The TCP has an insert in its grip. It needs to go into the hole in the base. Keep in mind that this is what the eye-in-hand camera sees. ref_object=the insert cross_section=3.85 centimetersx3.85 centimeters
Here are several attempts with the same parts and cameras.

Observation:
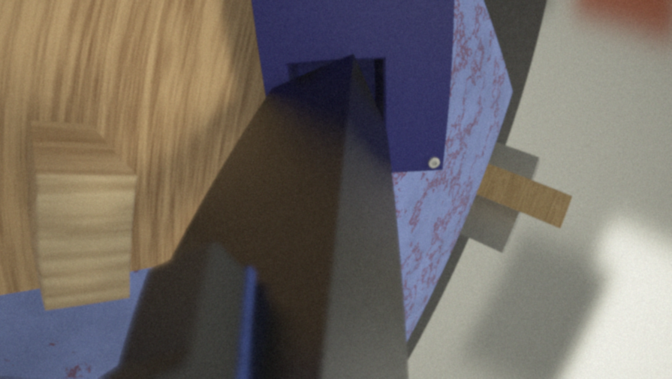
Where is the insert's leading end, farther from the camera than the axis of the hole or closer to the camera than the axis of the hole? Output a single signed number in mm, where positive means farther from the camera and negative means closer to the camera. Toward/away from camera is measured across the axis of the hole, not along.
0.3
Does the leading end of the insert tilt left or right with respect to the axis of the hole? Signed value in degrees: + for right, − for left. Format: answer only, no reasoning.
5
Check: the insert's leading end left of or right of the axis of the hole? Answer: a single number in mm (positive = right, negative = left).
-3.4
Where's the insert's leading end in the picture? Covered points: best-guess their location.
(330, 108)
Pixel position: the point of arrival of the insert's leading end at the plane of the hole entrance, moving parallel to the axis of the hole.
(330, 106)
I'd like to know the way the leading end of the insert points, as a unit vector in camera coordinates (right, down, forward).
[0.07, -0.59, 0.80]

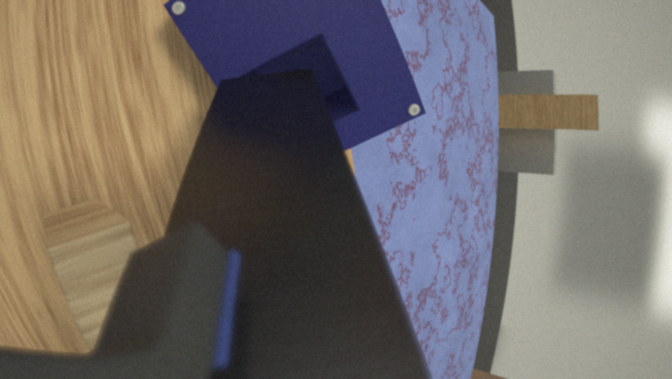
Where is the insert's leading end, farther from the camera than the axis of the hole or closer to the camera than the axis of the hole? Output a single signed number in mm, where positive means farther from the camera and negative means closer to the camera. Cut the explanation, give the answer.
6.2
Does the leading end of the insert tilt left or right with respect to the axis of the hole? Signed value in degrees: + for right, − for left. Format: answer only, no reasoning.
-3
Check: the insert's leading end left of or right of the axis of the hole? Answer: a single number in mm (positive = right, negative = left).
-13.3
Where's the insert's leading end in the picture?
(271, 114)
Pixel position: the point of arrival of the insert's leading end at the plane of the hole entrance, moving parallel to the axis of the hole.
(271, 106)
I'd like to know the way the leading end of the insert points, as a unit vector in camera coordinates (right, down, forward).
[-0.17, -0.57, 0.81]

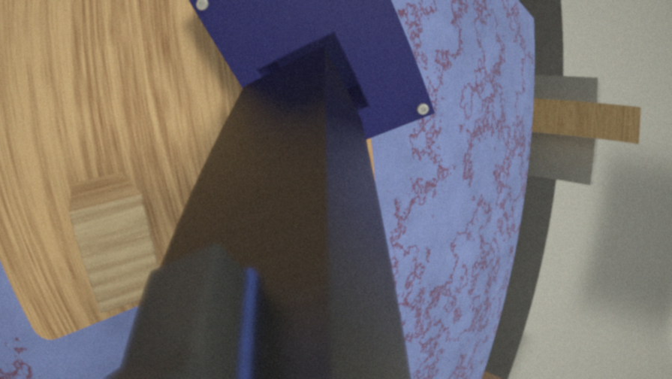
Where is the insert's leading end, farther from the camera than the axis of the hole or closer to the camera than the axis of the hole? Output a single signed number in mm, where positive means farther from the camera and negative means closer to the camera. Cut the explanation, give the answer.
-0.4
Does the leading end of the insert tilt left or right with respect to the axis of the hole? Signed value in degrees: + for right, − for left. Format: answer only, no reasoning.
-3
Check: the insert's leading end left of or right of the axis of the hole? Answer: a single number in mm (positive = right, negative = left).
-2.8
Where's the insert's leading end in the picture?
(304, 102)
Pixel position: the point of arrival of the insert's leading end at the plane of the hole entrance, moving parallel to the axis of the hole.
(308, 86)
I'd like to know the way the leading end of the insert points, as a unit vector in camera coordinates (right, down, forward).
[-0.03, -0.61, 0.79]

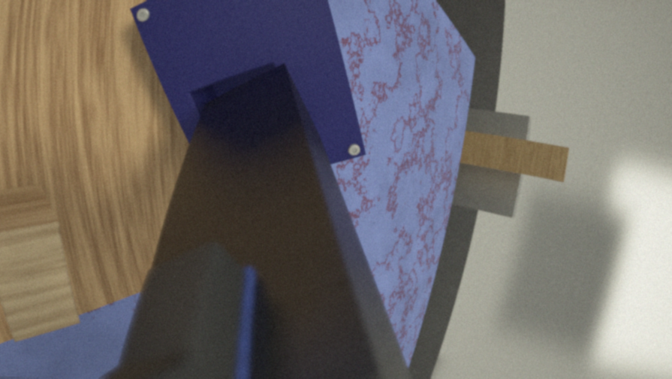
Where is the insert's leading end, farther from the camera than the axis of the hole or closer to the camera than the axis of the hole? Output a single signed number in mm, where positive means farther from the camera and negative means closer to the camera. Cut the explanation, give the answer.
-4.9
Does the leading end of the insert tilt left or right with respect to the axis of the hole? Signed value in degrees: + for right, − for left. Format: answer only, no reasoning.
-4
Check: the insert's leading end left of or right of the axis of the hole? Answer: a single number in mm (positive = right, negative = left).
8.6
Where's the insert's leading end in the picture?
(263, 118)
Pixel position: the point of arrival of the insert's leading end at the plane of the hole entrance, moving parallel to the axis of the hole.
(264, 112)
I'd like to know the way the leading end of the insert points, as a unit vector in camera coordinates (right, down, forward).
[-0.20, -0.55, 0.81]

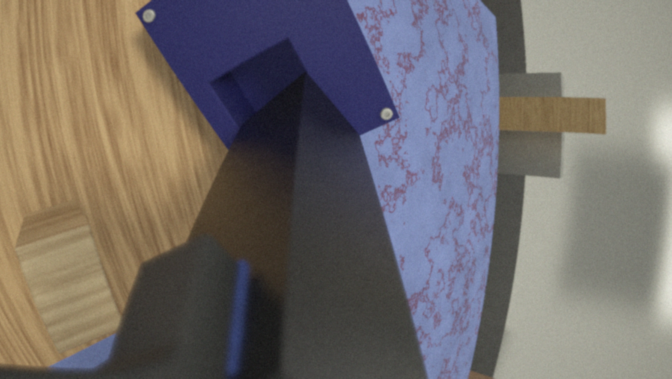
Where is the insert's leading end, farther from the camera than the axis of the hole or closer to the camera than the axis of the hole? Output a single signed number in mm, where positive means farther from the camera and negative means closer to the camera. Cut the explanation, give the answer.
10.2
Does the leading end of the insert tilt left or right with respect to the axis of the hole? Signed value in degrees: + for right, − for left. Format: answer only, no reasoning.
3
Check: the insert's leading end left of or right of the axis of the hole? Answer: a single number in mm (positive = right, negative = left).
15.4
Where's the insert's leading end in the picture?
(300, 128)
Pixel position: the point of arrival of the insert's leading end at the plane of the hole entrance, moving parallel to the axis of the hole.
(300, 121)
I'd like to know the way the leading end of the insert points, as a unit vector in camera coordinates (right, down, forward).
[-0.06, -0.52, 0.85]

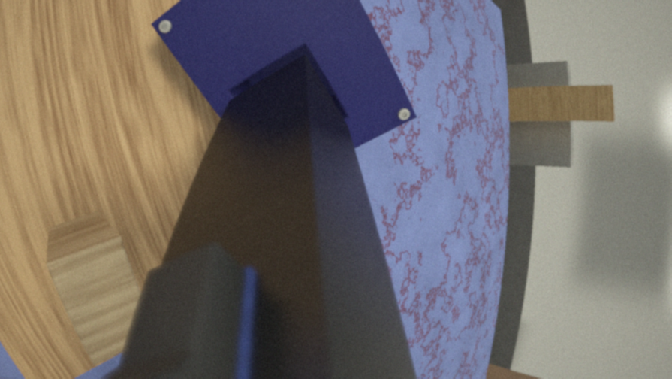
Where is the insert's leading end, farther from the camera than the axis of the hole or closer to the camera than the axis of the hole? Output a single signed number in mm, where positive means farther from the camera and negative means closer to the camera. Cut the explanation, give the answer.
-0.1
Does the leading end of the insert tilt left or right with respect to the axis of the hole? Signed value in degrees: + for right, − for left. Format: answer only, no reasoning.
0
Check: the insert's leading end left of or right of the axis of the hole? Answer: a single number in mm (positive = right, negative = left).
0.6
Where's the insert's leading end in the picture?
(289, 111)
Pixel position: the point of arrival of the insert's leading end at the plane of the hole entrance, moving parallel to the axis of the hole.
(290, 104)
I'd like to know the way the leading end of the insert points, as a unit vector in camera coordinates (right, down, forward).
[-0.09, -0.58, 0.81]

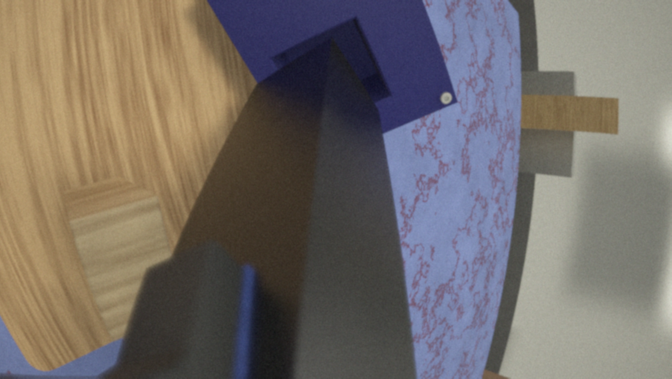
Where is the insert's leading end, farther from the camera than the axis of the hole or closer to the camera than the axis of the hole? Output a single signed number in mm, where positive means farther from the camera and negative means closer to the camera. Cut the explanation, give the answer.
3.9
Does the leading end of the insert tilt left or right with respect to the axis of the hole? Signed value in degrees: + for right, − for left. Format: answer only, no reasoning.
5
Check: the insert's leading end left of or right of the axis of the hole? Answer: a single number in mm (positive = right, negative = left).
-7.5
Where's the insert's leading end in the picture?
(318, 95)
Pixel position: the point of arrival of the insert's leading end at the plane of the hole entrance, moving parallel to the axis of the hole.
(317, 87)
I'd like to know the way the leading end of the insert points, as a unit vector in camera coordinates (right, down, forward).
[0.02, -0.63, 0.77]

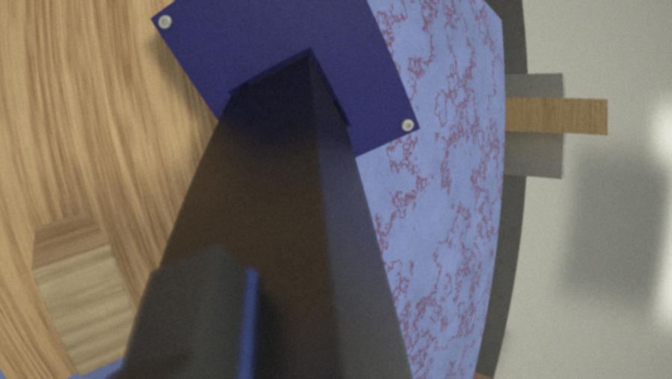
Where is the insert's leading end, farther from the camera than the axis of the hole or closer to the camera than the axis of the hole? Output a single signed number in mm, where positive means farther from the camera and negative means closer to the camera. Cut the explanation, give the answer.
0.0
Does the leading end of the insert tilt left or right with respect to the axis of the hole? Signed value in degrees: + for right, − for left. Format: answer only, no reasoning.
0
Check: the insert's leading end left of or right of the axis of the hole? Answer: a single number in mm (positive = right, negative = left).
0.0
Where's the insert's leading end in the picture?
(289, 111)
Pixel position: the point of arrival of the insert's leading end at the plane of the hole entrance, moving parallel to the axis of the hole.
(289, 109)
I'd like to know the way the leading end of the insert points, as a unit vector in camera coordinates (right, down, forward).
[-0.09, -0.58, 0.81]
